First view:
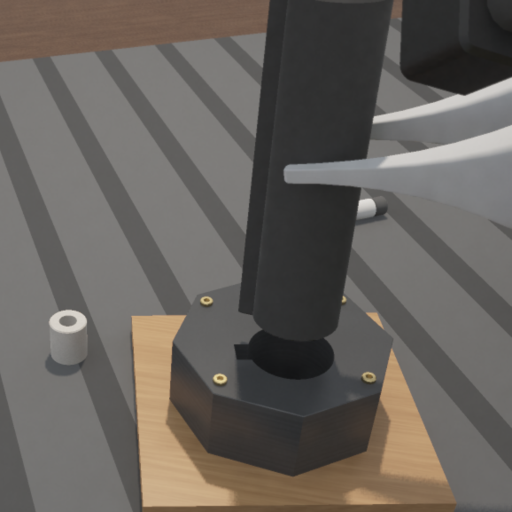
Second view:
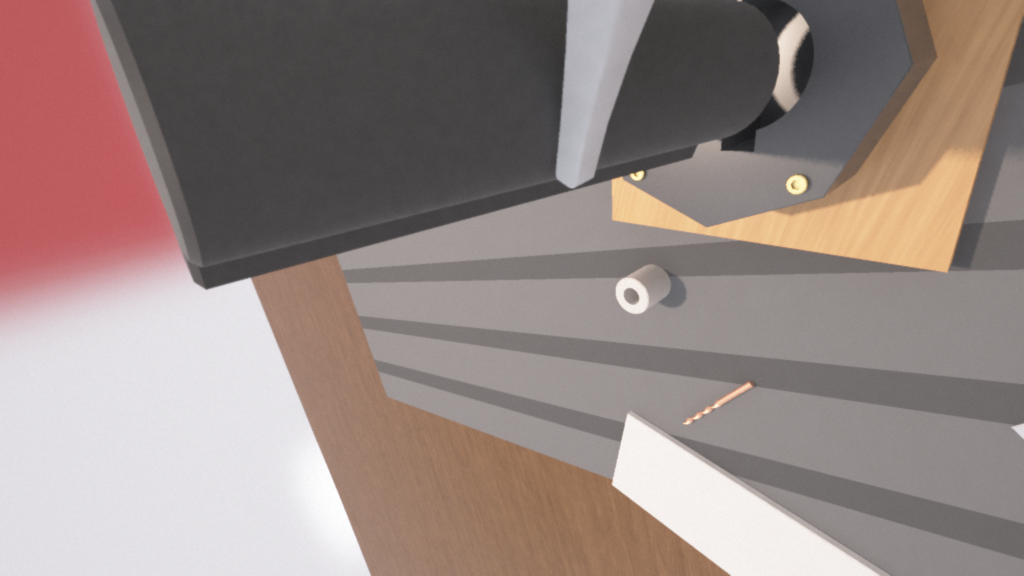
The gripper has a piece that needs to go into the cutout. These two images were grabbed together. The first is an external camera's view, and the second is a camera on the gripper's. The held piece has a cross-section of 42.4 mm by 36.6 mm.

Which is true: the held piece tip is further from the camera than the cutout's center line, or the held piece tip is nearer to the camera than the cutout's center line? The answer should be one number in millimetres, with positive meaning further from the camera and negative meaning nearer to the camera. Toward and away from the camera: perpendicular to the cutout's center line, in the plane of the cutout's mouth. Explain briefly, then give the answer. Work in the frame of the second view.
The second view: tip at (716, 73), cutout at (744, 68)
The first view: tip at (294, 320), cutout at (290, 351)
Let g be the gap along the axis, d the offset away from the second view's camera, and s the offset downward in the second view
s ≈ 0.0 mm
In the second view it looks 7.3 mm out along the axis: 0.37 g + 0.93 d = 7.3
In the first view it looks 13.7 mm out along the axis: 0.78 g + 0.59 d - 0.21 s = 13.7
Solving: g = 16.6 mm, d = 1.2 mm
Answer: 1.2
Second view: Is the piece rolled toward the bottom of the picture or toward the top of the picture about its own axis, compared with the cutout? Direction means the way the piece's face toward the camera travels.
down
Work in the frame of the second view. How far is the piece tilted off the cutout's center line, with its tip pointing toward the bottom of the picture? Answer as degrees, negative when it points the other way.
1
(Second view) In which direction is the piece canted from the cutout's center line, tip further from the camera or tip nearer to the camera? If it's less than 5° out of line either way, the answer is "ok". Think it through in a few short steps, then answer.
If it were straight, the piece would be seen about 24° from end-on
It's seen about 31° from end-on
Its rear end leans 31 - 24 = 7° further from the camera, so its tip points nearer to the camera
Answer: nearer
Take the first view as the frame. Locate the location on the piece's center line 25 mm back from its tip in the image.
(301, 269)
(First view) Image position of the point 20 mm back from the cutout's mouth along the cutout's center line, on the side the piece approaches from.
(296, 315)
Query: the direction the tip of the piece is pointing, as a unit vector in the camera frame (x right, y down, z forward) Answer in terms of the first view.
[0.00, 0.85, 0.53]
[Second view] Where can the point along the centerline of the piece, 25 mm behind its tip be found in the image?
(663, 79)
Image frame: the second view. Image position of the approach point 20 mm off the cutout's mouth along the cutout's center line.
(715, 73)
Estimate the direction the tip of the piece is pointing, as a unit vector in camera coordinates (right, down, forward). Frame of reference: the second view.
[0.78, -0.30, 0.55]
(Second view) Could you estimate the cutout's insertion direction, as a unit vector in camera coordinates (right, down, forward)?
[0.71, -0.34, 0.62]
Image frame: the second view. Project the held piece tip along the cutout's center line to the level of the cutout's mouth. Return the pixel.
(740, 69)
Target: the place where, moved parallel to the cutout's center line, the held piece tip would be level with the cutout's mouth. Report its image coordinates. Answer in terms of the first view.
(290, 349)
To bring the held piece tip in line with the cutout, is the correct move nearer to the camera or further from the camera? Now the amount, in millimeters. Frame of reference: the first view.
nearer, 1.1 mm
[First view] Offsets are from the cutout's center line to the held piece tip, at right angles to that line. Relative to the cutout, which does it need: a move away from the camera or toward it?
toward
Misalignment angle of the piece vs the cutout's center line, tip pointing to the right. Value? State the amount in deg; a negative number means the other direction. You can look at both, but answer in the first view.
1
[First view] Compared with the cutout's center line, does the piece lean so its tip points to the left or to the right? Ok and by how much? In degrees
right, 1°
